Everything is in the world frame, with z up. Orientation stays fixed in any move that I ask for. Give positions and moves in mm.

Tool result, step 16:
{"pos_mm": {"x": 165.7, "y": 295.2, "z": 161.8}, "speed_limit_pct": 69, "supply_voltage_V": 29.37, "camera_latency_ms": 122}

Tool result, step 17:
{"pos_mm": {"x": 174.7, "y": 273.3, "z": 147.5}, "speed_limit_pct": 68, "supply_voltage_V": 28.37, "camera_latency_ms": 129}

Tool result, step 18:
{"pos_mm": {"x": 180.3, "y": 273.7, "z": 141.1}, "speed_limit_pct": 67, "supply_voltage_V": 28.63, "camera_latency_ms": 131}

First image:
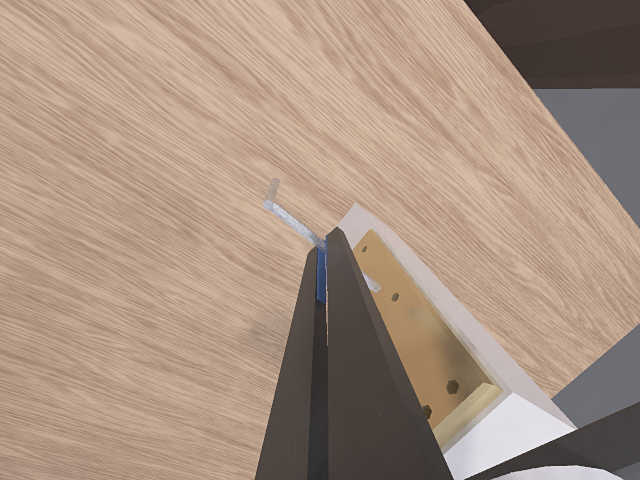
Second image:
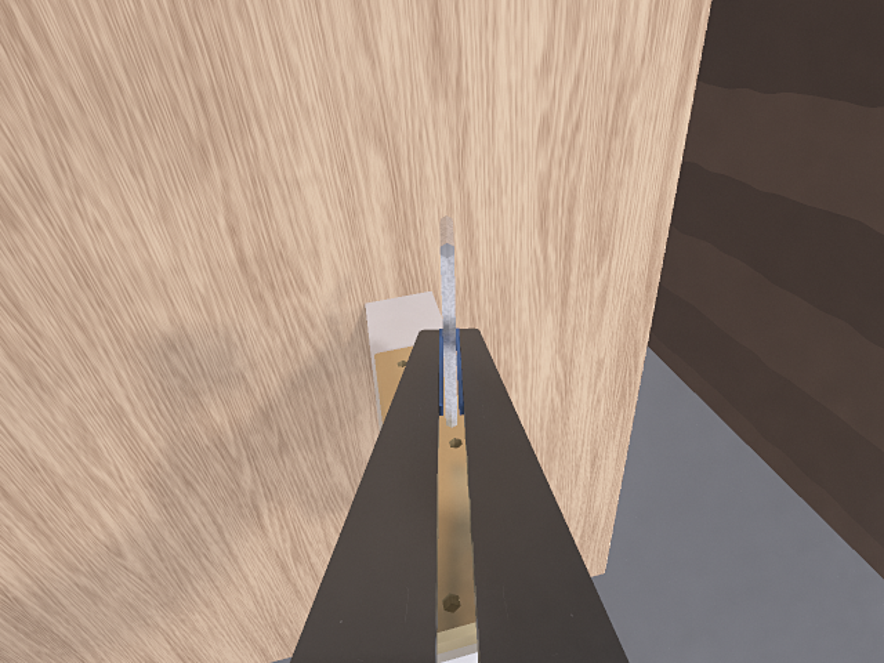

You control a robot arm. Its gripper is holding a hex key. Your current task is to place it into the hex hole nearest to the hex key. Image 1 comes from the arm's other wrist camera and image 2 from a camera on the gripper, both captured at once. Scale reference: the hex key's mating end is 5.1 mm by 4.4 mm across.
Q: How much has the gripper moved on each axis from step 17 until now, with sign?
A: {"x": 5.6, "y": 0.4, "z": -6.4}
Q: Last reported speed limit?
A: 67%
